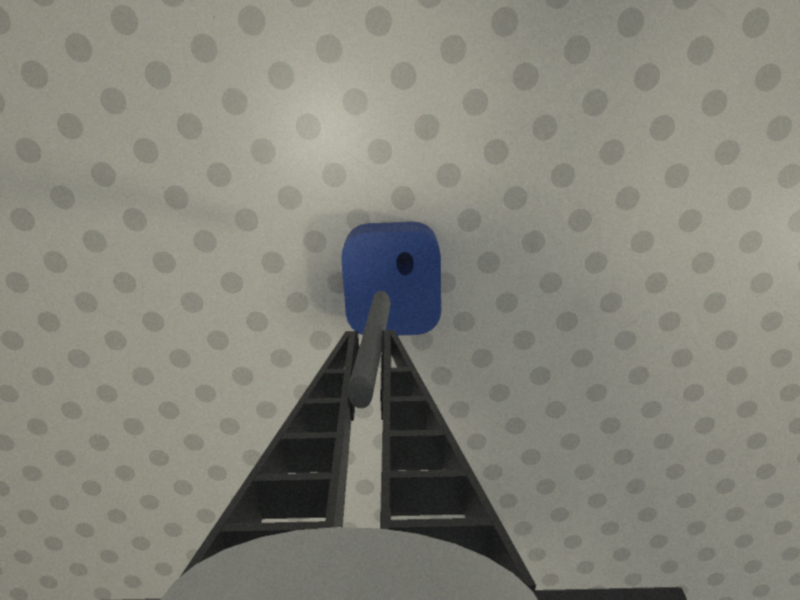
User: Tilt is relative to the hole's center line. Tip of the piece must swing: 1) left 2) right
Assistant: 1

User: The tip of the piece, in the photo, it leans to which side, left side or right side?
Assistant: right

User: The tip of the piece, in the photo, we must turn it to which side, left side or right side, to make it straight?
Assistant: left

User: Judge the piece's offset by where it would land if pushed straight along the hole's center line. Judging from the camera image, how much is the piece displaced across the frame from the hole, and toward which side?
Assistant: 9.4 mm toward the left

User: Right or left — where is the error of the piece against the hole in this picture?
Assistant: Left

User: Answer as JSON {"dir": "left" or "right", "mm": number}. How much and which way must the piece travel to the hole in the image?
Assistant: {"dir": "right", "mm": 9.4}

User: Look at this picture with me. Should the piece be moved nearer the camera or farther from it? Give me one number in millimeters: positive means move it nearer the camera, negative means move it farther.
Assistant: +1.2 mm

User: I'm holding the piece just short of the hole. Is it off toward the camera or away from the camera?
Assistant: It's off away from the camera.

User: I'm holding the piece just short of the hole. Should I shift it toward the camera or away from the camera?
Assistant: I should shift it toward the camera.

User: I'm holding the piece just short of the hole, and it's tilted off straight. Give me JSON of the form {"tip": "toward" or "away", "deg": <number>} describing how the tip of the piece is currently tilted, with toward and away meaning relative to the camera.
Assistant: {"tip": "away", "deg": 1.5}
